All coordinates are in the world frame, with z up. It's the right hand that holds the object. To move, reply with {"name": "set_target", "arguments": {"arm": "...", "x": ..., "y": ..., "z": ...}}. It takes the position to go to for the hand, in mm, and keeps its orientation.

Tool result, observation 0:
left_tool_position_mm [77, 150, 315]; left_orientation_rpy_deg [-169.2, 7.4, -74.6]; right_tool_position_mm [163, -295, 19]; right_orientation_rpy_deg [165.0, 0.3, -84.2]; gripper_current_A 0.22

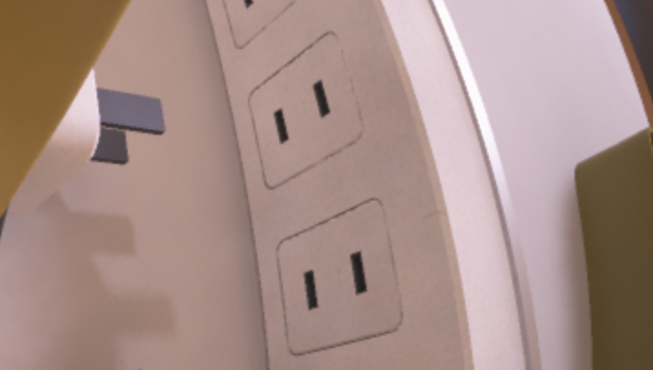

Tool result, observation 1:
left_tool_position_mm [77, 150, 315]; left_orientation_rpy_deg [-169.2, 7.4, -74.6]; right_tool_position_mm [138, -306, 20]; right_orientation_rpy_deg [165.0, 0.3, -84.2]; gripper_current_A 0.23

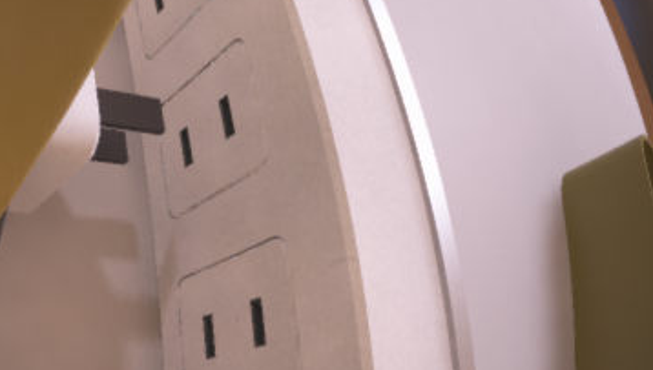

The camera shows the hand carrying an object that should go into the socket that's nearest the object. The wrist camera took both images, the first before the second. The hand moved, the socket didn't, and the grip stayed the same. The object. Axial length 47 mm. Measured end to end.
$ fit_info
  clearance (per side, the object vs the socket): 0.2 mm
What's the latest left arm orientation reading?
[-169.2, 7.4, -74.6]
